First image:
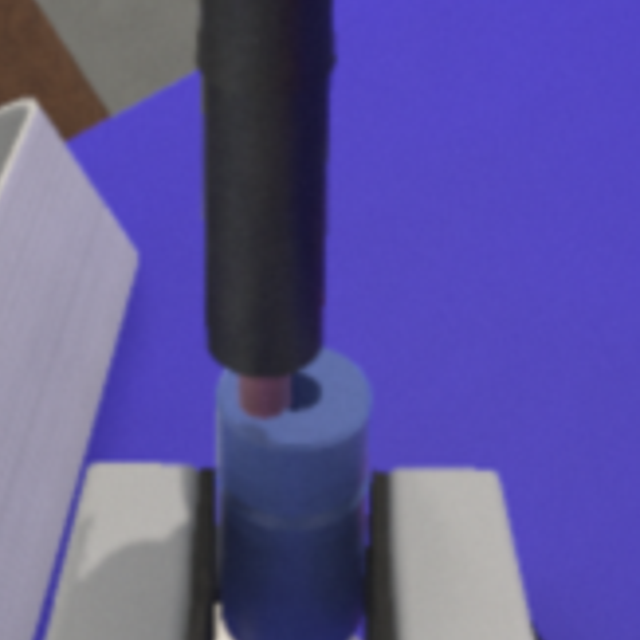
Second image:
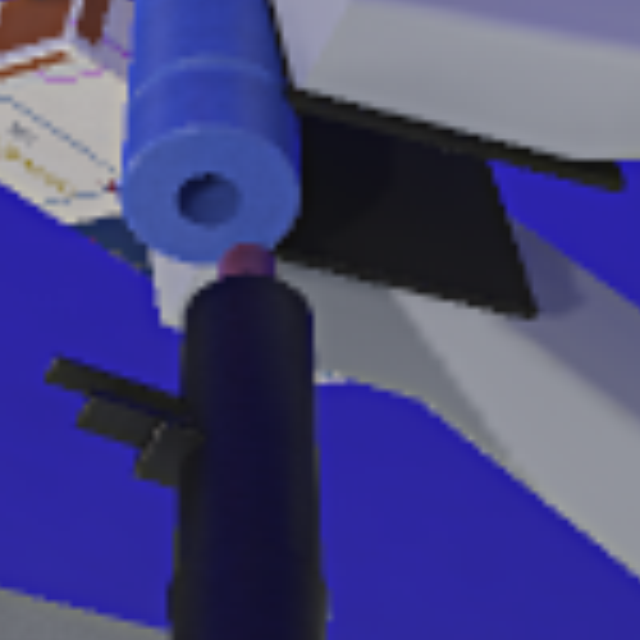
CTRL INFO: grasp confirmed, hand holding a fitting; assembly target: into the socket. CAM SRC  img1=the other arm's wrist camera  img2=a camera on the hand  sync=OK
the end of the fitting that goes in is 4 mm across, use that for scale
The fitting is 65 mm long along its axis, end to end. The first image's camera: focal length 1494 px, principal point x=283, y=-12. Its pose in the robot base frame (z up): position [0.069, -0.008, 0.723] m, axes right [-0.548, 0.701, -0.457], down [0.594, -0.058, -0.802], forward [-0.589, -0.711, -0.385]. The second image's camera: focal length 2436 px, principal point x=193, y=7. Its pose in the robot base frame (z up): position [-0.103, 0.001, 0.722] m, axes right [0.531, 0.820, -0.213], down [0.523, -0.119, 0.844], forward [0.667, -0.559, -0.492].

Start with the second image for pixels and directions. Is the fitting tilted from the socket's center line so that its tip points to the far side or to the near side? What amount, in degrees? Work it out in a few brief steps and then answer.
If it were straight, the fitting would be seen about 40° from end-on
It's seen about 40° from end-on
Its tail end leans 40 - 40 = 0°
So: 0 degrees
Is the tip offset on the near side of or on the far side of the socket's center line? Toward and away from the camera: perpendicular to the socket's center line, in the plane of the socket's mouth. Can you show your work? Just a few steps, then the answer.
The second image: tip at x=247, y=264, socket at x=209, y=200
The first image: tip at x=264, y=401, socket at x=294, y=391
Let g be the gap along the axis, d the offset away from the second image's camera, and s the offset to the right in the second image
s ≈ 2.7 mm
In the second image it looks 4.3 mm out along the axis: 0.62 g + 0.78 d - 0.01 s = 4.3
In the first image it looks -0.8 mm out along the axis: 0.75 g - 0.26 d - 0.61 s = -0.8
Solving: g = 2.4 mm, d = 3.6 mm
So: Far side
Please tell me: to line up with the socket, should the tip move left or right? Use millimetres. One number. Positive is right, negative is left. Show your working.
Tip at x=247, y=264, socket at x=209, y=200
Gap along the axis ≈ 2.4 mm
Pushed straight in, it lands at x=248, y=242
Its miss has a component of 39.5 px right
Scale that way ≈ 14.37 px/mm
Offset = 39.5 / 14.37 = 2.7 mm
So: -2.7
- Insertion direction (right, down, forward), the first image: [-0.01, 0.89, 0.45]
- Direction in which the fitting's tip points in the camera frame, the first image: [-0.01, 0.89, 0.45]
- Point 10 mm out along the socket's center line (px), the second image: x=206, y=295
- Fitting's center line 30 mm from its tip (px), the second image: x=247, y=594
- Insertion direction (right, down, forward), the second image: [0.03, -0.56, 0.83]
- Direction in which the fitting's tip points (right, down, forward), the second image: [0.02, -0.56, 0.83]
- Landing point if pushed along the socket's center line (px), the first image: x=264, y=425
